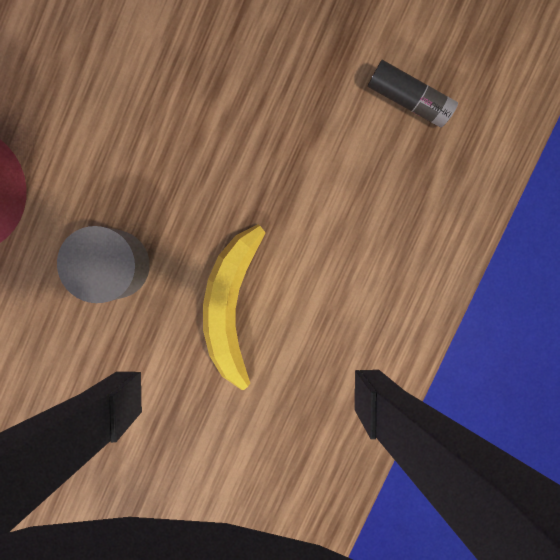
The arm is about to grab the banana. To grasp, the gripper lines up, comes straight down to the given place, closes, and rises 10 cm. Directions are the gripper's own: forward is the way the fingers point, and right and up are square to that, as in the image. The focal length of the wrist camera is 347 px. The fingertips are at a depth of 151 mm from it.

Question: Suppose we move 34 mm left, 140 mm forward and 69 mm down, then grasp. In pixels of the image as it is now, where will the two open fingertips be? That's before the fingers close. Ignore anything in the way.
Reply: (164, 409) and (274, 408)

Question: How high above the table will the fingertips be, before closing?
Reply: 10 mm

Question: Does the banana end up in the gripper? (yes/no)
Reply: no

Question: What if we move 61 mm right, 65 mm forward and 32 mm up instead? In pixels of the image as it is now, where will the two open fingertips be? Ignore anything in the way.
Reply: (279, 300) and (427, 300)

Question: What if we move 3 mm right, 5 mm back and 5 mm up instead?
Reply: (144, 384) and (364, 382)

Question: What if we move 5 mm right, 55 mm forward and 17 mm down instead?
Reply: (186, 384) and (340, 383)

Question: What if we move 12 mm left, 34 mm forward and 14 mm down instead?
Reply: (144, 392) and (317, 390)

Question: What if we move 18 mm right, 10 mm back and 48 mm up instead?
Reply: (174, 281) and (405, 280)

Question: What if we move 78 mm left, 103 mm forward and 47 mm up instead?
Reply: (84, 273) and (213, 273)

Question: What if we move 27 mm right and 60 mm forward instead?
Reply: (224, 353) and (375, 352)

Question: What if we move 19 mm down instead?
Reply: (142, 434) and (353, 431)
